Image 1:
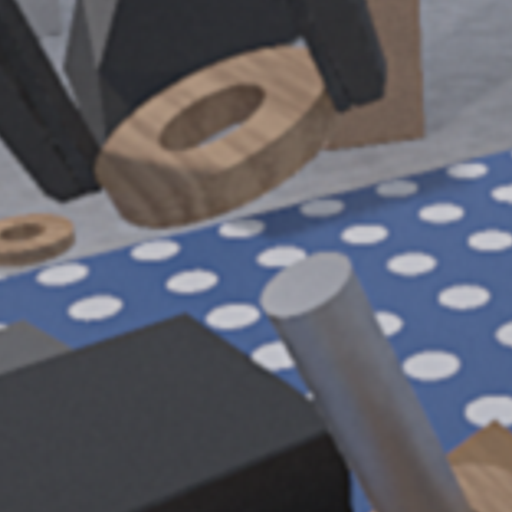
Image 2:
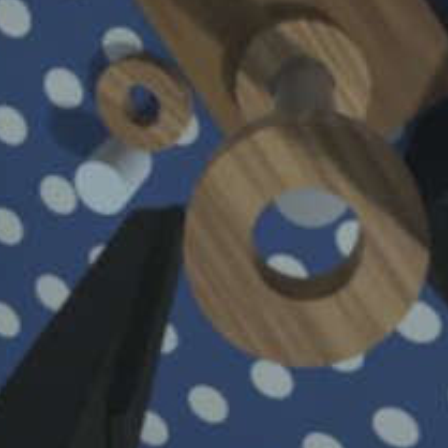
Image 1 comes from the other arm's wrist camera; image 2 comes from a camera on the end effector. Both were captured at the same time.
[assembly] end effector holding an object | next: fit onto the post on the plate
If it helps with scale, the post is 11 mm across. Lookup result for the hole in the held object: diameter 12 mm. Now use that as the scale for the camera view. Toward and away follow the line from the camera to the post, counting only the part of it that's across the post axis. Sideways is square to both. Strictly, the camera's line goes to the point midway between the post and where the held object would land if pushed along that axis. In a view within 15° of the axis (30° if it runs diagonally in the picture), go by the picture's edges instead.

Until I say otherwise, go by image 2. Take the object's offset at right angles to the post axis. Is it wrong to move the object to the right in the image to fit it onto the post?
No
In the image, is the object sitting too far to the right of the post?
No
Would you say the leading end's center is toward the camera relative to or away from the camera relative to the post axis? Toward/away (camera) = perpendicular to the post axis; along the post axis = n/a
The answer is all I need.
toward
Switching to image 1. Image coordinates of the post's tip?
[305, 283]
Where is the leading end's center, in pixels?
[231, 152]
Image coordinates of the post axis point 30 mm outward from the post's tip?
[192, 65]
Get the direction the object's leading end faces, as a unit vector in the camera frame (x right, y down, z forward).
[0.34, 0.83, 0.44]
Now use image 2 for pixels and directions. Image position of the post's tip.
[312, 187]
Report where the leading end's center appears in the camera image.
[304, 223]
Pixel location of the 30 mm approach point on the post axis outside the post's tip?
[324, 319]
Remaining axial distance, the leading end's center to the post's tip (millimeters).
21.7 mm
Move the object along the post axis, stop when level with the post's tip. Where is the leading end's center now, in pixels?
[300, 146]
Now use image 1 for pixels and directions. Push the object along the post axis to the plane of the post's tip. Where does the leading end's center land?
[314, 309]
